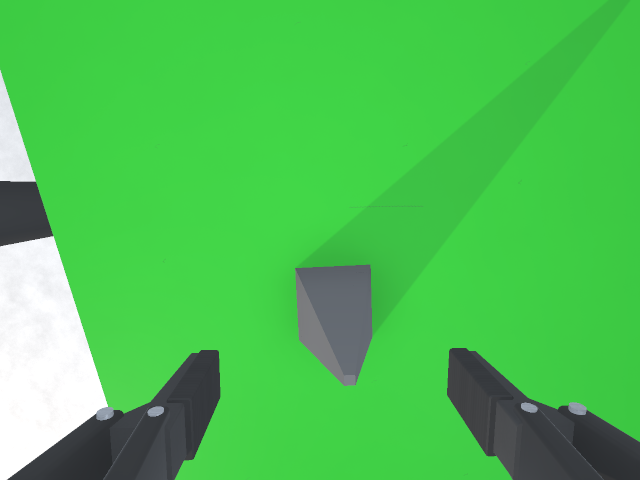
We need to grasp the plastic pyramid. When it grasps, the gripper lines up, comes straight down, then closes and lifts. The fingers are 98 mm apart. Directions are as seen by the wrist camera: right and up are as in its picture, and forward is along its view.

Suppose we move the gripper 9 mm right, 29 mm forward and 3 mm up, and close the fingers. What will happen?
It's held firmly, and lifts cleanly.

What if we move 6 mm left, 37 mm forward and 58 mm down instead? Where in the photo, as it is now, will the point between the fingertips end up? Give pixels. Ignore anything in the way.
(320, 458)

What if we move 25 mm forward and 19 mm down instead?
(332, 395)

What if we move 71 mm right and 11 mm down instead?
(498, 398)

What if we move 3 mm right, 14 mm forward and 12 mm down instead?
(338, 388)

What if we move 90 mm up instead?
(334, 163)

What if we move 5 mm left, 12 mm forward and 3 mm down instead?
(322, 370)

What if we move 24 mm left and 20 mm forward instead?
(283, 358)

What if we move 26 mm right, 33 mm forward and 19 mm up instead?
(383, 313)
